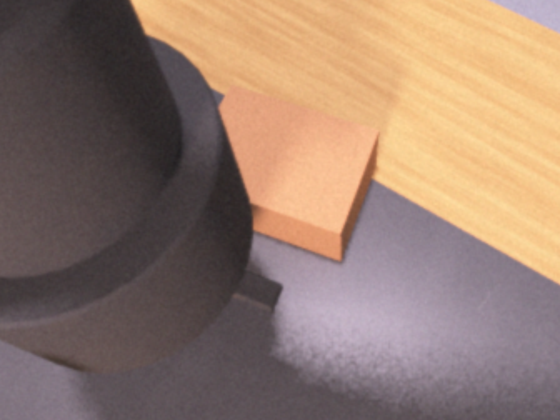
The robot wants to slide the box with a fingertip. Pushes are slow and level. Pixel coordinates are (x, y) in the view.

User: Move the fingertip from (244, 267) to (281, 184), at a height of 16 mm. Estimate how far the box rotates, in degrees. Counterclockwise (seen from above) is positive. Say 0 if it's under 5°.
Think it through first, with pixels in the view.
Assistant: In the view, it goes mostly up.
The center of mass is at (285, 171).
The push's line passes through the center of mass.
Pushing up, through the center of mass, slides it with almost no turn.
Answer: 0
